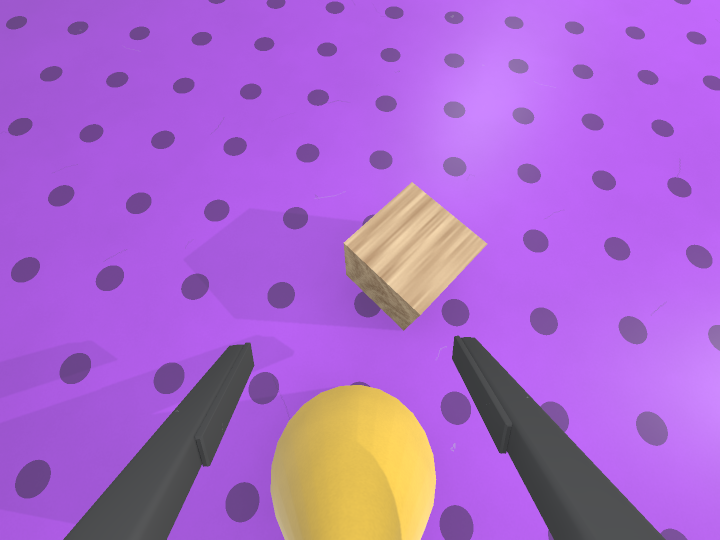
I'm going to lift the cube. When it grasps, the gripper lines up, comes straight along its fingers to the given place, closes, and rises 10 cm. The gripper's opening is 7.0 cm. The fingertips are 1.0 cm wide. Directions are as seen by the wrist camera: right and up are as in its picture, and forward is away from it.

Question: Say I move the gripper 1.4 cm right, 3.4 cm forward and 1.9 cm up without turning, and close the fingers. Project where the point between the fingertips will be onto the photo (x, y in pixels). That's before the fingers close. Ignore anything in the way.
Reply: (385, 288)

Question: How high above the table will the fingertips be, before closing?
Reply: 1.1 cm

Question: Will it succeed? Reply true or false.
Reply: false

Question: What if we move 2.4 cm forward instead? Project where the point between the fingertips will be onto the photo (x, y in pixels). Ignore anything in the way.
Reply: (355, 335)

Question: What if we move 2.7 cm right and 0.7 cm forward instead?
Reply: (426, 345)

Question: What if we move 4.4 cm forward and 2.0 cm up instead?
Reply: (355, 286)

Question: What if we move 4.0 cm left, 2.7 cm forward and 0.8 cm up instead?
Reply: (263, 315)
